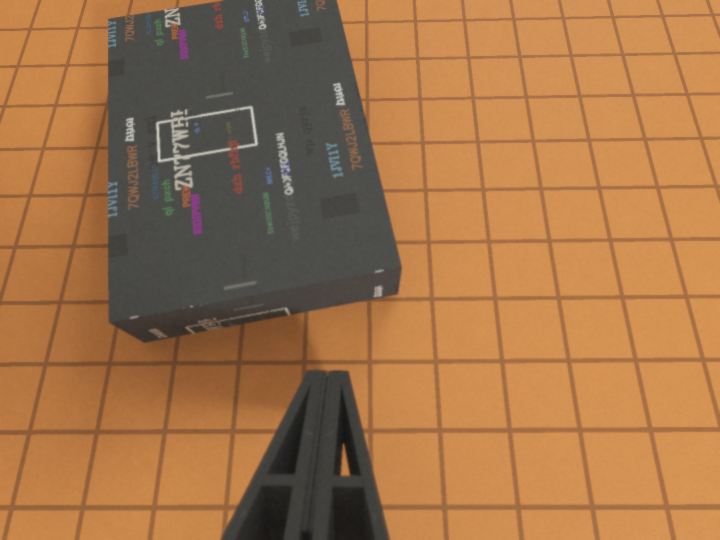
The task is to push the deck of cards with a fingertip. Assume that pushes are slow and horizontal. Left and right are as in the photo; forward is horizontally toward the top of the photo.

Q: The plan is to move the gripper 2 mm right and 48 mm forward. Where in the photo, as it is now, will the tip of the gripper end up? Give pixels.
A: [341, 213]

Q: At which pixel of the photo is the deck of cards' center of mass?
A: [245, 149]

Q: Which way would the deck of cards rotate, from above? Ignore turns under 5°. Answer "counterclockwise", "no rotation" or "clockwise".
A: counterclockwise

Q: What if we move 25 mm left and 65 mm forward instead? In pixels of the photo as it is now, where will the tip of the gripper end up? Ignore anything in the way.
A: [247, 160]

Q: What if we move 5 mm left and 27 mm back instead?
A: [300, 531]
